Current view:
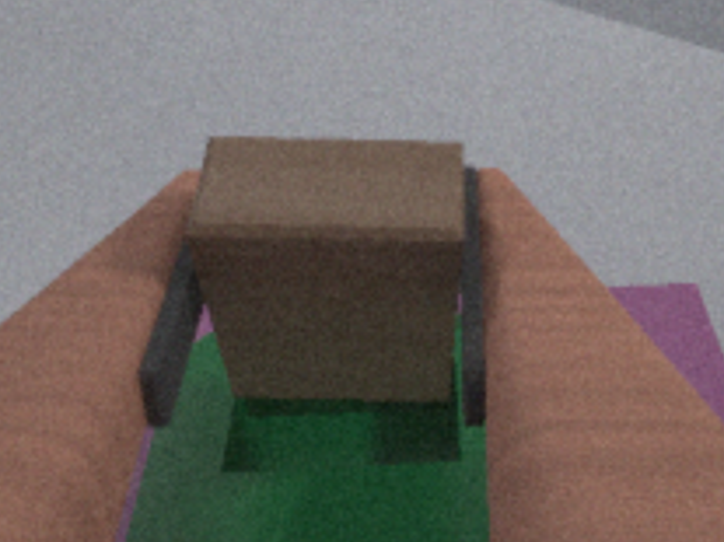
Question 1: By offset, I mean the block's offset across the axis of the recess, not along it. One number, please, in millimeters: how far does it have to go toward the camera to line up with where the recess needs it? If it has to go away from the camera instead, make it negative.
-1 mm

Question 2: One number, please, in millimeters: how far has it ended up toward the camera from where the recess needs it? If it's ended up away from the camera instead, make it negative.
+1 mm

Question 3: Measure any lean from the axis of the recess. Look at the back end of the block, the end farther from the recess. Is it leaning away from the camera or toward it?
Toward it

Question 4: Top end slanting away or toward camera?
toward

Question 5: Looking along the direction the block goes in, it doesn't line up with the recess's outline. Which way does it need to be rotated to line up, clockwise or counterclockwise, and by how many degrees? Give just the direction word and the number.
counterclockwise 3

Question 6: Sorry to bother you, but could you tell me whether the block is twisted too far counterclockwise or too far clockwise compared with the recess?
Clockwise

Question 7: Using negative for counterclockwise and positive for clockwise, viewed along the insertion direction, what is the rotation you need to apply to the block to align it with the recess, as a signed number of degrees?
-3°
